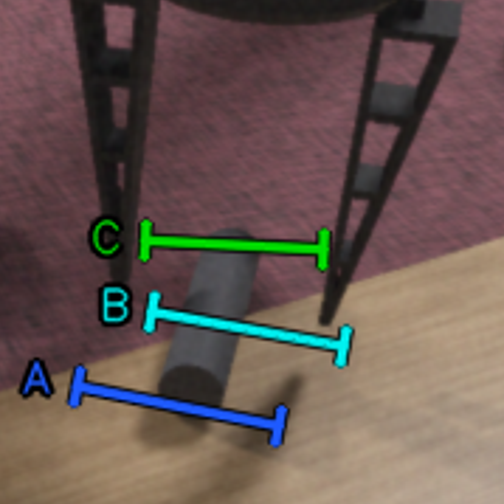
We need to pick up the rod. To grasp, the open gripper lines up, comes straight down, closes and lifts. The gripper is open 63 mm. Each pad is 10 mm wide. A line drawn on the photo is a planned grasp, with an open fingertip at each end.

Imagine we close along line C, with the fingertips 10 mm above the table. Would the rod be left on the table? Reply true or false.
true
